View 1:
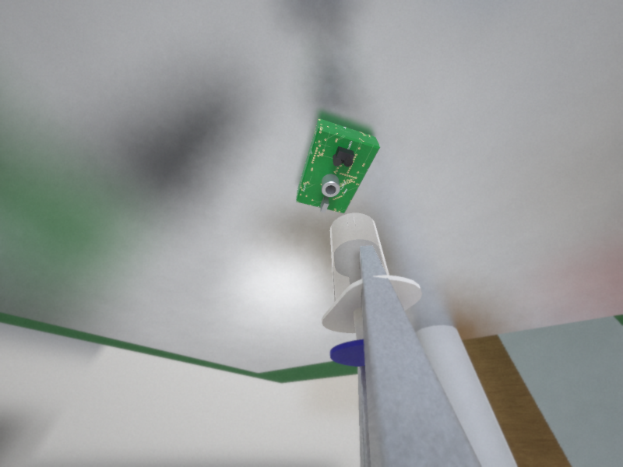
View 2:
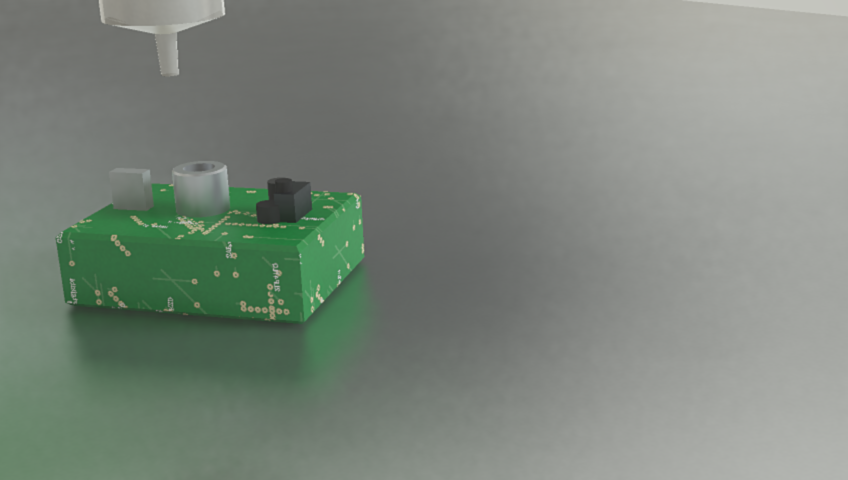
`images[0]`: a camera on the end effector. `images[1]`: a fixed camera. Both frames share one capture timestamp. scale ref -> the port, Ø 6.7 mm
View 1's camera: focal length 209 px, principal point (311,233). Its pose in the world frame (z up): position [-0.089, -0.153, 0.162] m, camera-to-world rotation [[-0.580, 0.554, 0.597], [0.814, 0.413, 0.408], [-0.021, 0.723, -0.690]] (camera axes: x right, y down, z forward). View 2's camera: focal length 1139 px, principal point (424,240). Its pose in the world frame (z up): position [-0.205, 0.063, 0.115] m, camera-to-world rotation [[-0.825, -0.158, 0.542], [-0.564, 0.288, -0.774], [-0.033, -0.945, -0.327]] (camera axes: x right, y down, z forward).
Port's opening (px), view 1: (330,189)
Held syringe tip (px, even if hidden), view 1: (350,215)
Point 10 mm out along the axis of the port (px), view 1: (331,199)
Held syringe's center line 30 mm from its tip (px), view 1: (357,258)
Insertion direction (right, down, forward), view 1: [0.02, -0.72, 0.69]
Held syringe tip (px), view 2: (170,74)
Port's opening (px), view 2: (199,167)
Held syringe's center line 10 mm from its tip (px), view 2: (164,23)
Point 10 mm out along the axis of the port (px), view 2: (194,121)
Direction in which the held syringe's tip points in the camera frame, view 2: [0.03, 0.94, 0.33]
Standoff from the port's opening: 21.7 mm
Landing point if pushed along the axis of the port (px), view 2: (181,180)
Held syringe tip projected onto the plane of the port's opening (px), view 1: (346,192)
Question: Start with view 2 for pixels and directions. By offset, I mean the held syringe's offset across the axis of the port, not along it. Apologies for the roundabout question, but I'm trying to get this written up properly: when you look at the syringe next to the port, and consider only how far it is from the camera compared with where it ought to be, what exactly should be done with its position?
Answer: Move it farther from the camera
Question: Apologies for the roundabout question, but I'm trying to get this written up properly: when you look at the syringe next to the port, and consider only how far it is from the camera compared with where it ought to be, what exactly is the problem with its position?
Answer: It's too close to the camera
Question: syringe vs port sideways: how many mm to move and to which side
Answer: 3.9 mm, right
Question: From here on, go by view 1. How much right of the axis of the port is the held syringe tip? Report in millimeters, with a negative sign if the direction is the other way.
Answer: 9.5
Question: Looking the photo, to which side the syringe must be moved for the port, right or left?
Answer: Left
